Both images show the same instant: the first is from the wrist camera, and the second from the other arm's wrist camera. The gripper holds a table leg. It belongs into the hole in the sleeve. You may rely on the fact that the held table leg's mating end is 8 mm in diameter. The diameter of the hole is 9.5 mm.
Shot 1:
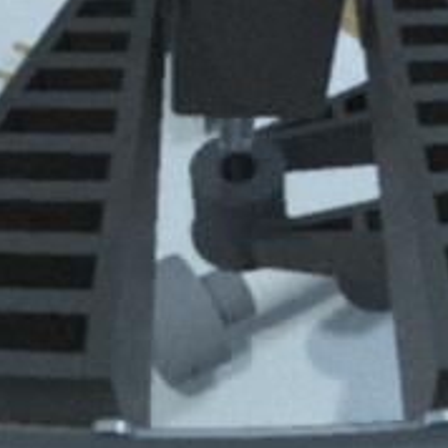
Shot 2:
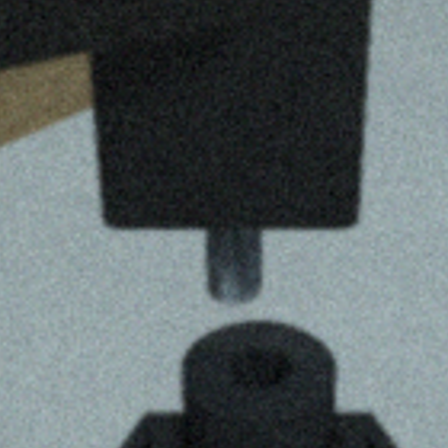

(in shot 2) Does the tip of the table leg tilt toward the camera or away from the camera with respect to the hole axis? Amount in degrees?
away, 7°
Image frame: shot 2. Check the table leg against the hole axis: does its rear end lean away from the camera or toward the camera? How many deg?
toward, 7°
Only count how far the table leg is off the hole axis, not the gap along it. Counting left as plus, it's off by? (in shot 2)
3.5 mm
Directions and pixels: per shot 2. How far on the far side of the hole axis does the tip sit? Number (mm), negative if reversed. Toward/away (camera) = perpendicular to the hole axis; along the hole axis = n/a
0.1
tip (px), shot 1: (235, 138)
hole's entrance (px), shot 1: (237, 166)
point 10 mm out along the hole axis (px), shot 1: (235, 139)
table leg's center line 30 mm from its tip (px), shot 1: (246, 41)
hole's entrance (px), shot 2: (258, 365)
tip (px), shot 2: (234, 287)
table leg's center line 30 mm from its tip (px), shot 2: (232, 110)
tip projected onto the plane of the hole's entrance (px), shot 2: (235, 365)
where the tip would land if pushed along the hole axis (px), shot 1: (237, 178)
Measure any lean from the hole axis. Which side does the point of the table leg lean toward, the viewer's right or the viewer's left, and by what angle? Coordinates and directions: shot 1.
The viewer's left, 7°
